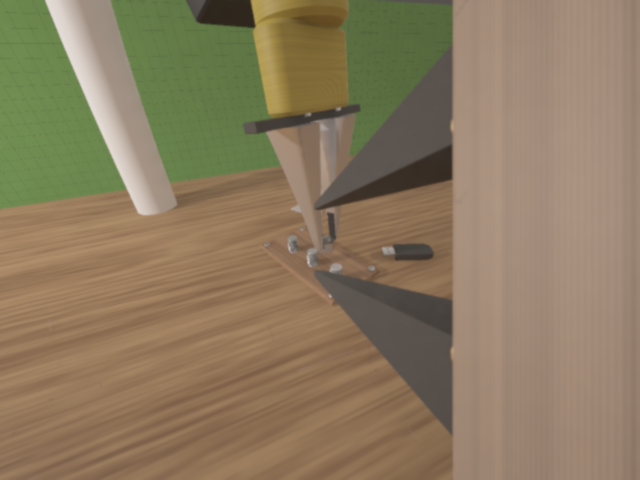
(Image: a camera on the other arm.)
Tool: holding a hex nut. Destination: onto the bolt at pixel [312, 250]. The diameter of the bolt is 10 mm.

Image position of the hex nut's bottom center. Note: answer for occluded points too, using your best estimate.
(325, 248)

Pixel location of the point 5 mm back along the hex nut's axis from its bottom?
(325, 243)

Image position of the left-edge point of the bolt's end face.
(307, 251)

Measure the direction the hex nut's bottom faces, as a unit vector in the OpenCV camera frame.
[0.11, 0.87, 0.49]

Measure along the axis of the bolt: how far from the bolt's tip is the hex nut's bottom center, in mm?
4.6 mm

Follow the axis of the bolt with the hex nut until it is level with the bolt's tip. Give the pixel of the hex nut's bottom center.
(326, 252)

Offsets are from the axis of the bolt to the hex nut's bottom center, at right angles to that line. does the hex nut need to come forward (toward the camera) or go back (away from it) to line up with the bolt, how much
back, 3.5 mm
